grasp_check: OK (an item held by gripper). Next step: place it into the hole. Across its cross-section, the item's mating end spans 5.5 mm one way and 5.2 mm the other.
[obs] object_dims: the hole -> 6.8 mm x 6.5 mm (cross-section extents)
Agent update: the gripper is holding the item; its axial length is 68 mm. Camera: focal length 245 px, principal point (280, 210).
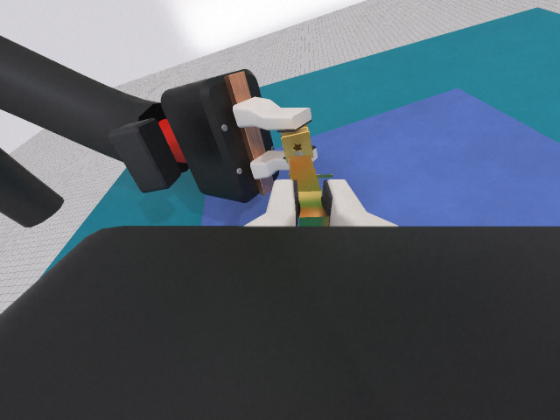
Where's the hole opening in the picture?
(297, 147)
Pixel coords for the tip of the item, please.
(298, 154)
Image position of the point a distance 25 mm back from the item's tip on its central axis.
(302, 173)
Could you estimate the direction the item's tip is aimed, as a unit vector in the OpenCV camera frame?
[-0.02, -0.59, 0.81]
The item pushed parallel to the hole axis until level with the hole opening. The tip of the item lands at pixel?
(297, 147)
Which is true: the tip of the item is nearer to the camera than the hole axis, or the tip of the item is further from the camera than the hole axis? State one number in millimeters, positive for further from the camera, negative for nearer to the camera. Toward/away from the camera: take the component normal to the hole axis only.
0
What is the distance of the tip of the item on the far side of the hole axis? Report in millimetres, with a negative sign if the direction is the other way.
0
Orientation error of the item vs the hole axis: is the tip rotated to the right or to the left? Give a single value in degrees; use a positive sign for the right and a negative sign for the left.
-1
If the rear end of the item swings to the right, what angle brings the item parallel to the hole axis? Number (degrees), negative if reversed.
-1
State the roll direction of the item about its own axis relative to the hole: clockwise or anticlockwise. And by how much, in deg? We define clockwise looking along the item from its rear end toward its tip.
Unclear from this view: somewhere between 27 degrees clockwise and 1 degree anticlockwise. I'd look again from closer, or from another side.
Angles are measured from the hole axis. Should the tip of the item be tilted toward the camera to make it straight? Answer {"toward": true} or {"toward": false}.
{"toward": false}
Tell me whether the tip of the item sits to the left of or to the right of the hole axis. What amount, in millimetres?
0 mm
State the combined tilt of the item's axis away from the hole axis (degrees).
4
